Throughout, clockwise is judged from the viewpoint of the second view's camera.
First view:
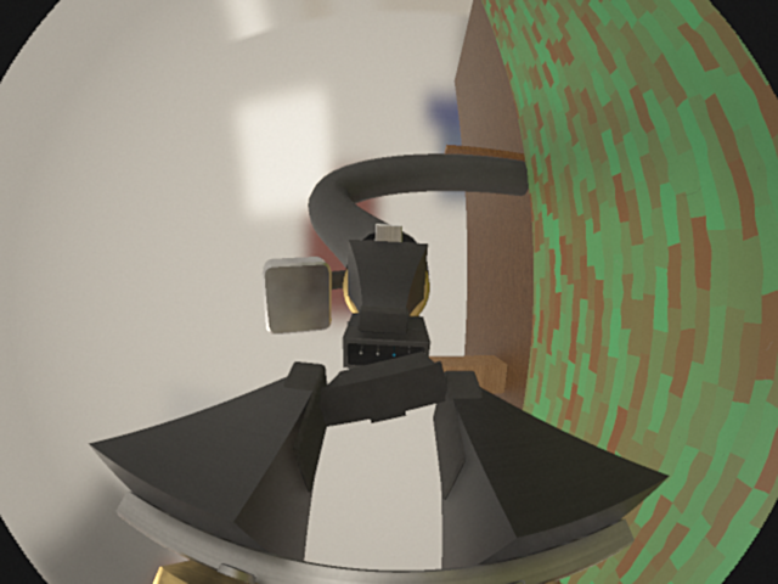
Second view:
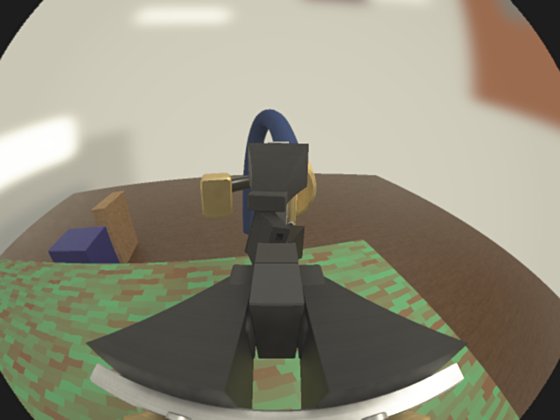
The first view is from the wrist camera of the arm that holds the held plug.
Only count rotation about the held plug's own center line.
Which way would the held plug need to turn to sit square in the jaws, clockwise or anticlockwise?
anticlockwise

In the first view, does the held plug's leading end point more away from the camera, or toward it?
away

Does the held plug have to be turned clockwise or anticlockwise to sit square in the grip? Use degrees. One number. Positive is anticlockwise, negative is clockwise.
17
